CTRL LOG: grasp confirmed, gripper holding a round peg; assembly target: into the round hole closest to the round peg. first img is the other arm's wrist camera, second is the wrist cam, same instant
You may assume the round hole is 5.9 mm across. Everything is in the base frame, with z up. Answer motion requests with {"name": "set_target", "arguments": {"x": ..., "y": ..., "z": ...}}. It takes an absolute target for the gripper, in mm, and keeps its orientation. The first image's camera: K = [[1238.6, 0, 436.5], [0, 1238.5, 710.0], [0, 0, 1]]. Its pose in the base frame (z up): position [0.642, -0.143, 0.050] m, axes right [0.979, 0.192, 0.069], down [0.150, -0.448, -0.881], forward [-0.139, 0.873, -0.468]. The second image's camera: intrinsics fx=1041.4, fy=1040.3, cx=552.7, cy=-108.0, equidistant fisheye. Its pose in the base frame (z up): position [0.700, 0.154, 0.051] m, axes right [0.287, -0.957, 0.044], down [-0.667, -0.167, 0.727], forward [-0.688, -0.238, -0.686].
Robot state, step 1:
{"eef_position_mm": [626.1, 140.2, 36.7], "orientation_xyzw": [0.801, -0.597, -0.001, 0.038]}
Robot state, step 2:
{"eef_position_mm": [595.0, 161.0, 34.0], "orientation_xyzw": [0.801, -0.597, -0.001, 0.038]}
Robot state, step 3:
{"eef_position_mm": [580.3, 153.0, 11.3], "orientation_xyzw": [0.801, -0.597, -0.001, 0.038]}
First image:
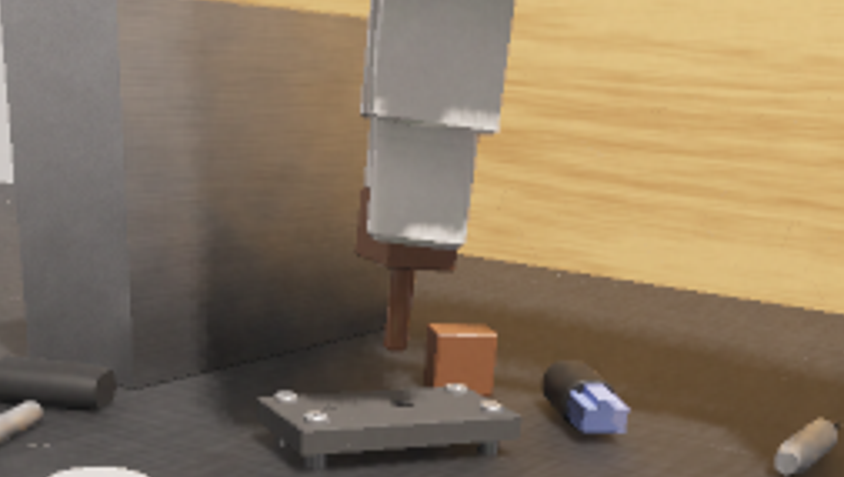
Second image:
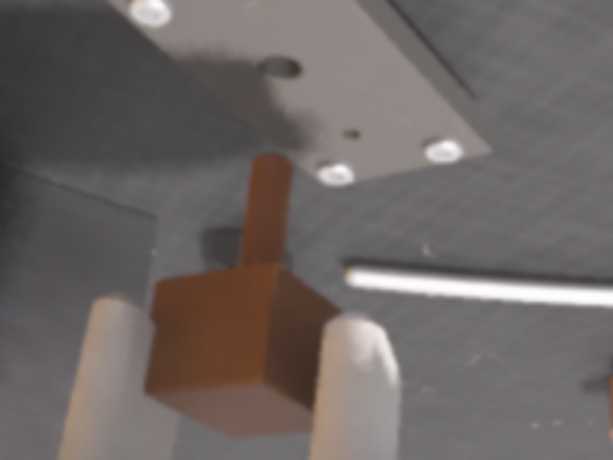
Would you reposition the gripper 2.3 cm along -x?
{"name": "set_target", "arguments": {"x": 557.3, "y": 153.0, "z": 11.3}}
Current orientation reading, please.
[0.801, -0.597, -0.001, 0.038]
